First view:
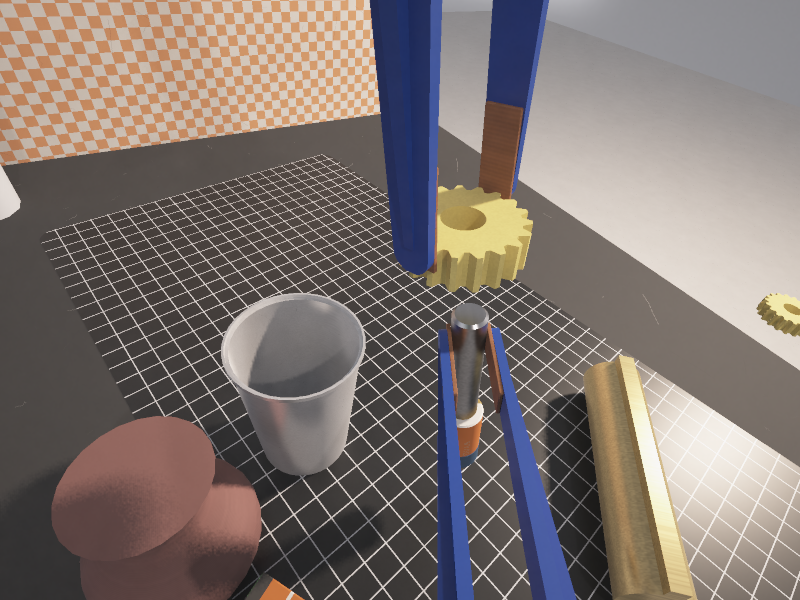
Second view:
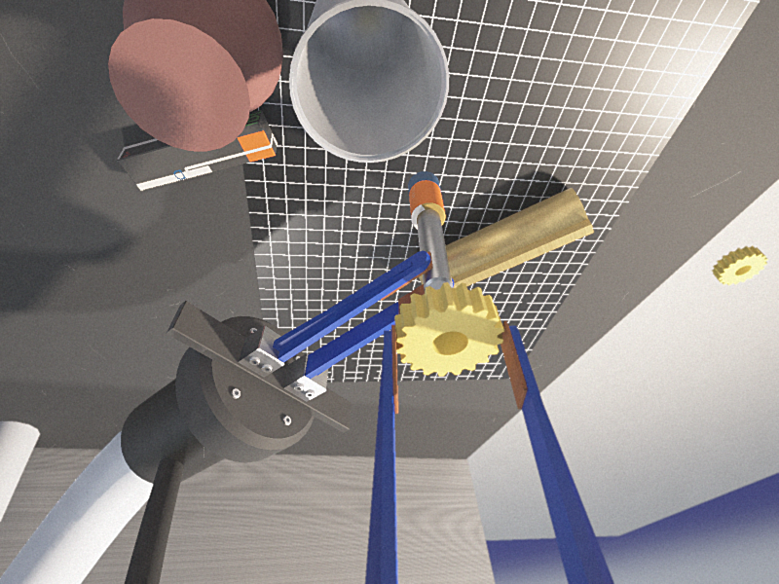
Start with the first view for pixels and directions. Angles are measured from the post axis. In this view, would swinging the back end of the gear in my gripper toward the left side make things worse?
No
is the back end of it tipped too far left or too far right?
right
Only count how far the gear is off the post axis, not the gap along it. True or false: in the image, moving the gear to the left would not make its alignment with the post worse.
False
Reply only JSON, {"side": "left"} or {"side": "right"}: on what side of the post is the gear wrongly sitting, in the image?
{"side": "left"}
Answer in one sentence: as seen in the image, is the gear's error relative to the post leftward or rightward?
Its error is leftward.
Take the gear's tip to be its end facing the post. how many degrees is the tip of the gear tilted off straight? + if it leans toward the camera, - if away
+1.8°
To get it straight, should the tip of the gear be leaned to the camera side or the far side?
Lean it 1.8° to the far side.
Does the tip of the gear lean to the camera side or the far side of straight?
It leans to the camera side, by 1.8°.
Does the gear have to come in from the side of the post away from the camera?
Yes
